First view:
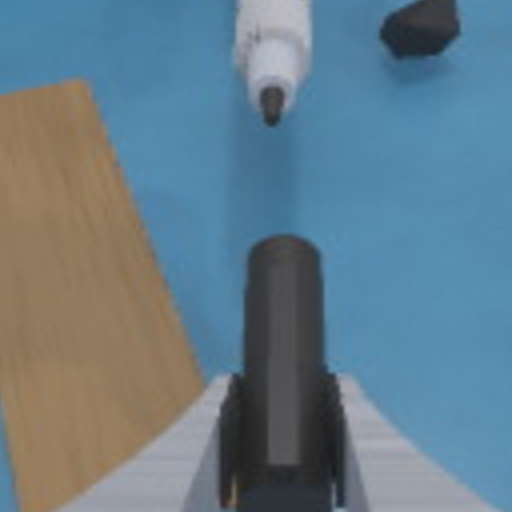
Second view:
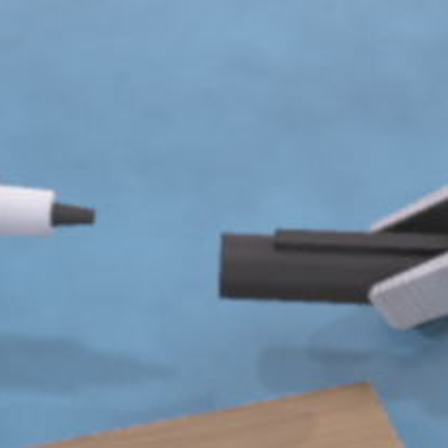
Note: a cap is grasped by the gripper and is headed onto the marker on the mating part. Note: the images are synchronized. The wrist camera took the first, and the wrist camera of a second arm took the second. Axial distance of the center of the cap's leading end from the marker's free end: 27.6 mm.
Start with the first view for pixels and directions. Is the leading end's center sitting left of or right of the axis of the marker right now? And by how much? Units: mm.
right, 2.7 mm

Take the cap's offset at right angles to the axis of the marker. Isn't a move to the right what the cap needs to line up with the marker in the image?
No

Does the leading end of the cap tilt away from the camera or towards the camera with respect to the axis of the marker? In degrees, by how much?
away, 2 degrees

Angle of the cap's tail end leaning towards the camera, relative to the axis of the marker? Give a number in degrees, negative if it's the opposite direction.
+2

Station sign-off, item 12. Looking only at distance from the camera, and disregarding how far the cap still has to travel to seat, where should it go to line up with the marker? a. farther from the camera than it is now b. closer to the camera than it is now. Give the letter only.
b

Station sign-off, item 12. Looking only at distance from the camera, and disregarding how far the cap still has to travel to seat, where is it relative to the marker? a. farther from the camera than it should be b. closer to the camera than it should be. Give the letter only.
a
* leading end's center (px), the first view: (284, 262)
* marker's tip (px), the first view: (271, 120)
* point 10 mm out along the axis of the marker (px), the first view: (271, 149)
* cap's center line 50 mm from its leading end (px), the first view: (284, 470)
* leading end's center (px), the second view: (219, 265)
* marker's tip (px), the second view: (94, 216)
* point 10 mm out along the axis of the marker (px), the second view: (140, 219)
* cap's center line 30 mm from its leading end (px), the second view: (355, 271)
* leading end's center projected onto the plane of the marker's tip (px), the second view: (96, 257)
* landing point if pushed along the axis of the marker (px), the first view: (284, 176)

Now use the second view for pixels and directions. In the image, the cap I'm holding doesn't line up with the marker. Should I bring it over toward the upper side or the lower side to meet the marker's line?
upper

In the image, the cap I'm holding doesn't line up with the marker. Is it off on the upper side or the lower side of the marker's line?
lower
